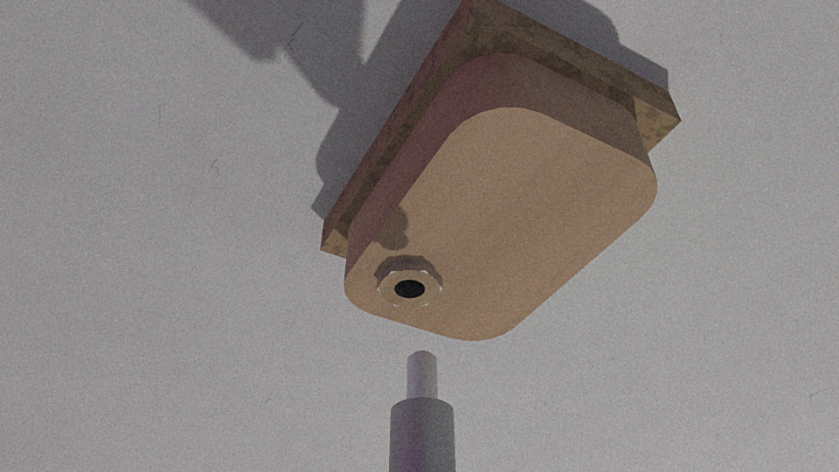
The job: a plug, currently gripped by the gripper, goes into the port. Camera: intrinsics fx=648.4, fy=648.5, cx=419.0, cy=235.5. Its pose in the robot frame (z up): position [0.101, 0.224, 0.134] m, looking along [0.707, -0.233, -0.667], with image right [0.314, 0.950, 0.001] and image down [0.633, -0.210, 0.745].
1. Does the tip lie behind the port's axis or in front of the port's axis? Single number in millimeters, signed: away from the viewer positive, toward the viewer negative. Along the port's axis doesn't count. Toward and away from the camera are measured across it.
-1.3

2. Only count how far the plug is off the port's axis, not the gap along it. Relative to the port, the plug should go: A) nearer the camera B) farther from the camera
B

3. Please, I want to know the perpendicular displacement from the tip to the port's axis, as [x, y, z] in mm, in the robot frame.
[0.5, -2.7, 0.0]

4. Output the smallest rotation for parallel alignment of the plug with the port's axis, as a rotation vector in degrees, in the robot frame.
[0, -1, 0]

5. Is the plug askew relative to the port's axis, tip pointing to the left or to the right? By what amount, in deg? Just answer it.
right, 0.1 degrees

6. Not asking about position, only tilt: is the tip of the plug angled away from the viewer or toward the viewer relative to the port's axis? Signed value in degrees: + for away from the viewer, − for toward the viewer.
-1.1

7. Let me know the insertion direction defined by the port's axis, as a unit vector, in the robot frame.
[0.00, 0.00, -1.00]

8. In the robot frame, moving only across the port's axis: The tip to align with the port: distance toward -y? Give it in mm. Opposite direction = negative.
2.7

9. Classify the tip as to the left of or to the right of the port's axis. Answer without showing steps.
right

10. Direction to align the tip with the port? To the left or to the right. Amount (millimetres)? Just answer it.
left, 2.4 mm

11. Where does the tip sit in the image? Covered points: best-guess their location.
(422, 355)

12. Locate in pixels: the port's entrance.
(409, 289)

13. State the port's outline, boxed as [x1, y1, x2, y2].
[394, 279, 425, 298]

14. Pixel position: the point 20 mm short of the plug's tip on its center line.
(422, 463)

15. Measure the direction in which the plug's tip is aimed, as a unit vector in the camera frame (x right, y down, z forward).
[0.00, -0.76, 0.65]

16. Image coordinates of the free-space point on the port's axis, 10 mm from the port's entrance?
(409, 330)

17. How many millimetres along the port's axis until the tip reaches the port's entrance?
16.4 mm

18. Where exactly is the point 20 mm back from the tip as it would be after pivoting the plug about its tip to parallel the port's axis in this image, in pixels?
(422, 462)

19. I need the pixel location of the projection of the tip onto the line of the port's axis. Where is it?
(408, 359)

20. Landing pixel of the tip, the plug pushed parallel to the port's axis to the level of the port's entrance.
(421, 285)
